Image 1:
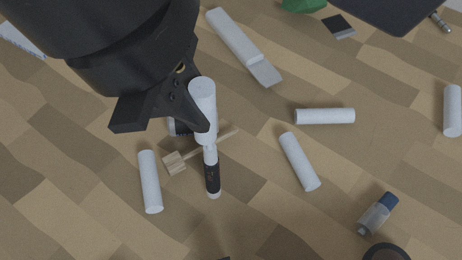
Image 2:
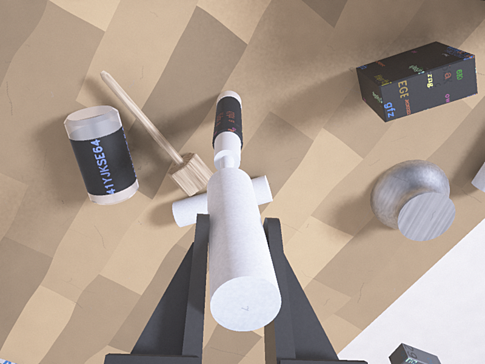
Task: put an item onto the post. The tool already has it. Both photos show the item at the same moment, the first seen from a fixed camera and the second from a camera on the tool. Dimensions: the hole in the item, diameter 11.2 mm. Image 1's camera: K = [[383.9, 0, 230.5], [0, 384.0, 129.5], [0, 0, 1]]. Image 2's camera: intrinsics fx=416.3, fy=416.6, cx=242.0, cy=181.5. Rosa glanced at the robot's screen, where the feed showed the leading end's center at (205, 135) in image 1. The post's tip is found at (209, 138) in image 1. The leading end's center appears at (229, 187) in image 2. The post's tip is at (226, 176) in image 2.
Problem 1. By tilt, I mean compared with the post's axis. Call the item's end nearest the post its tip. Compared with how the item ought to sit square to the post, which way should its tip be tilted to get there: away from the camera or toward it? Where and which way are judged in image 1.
Toward it
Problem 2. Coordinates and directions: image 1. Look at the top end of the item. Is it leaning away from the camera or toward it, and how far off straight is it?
Toward the camera, 4 degrees
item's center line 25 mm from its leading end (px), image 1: (203, 114)
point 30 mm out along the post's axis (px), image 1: (206, 110)
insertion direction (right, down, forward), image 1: [0.00, 0.56, 0.83]
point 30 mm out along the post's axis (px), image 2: (224, 229)
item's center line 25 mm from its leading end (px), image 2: (235, 232)
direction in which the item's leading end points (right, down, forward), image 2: [-0.09, -0.43, 0.90]
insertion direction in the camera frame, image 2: [-0.02, -0.46, 0.89]
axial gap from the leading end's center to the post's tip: 0.5 cm
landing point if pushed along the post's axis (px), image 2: (229, 181)
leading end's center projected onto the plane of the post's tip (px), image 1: (206, 139)
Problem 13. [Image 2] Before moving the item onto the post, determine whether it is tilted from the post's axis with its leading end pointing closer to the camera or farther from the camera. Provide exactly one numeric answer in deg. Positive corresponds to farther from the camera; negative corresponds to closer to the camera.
1
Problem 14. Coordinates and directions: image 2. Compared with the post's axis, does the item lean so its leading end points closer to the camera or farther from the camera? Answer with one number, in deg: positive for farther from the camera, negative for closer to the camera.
1
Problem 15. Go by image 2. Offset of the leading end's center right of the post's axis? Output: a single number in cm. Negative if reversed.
0.1
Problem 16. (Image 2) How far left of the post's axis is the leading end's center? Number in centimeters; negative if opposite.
-0.1
